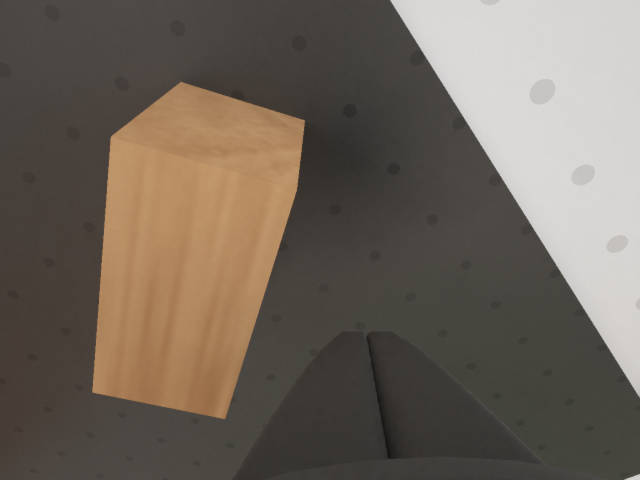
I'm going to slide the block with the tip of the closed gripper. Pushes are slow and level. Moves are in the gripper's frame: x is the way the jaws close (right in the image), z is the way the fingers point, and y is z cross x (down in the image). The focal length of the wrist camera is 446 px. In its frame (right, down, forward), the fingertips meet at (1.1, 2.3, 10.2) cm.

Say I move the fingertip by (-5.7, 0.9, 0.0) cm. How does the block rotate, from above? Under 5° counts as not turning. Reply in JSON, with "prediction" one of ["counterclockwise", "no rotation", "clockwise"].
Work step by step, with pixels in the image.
The push goes from (366, 341) to (126, 370).
In the image, it goes mostly left.
The center of mass is at (203, 250). Projected to the push's height, it's at (187, 287).
The push's line passes below the center of mass.
Pushing left, below the center of mass, turns it clockwise.
Answer: {"prediction": "clockwise"}
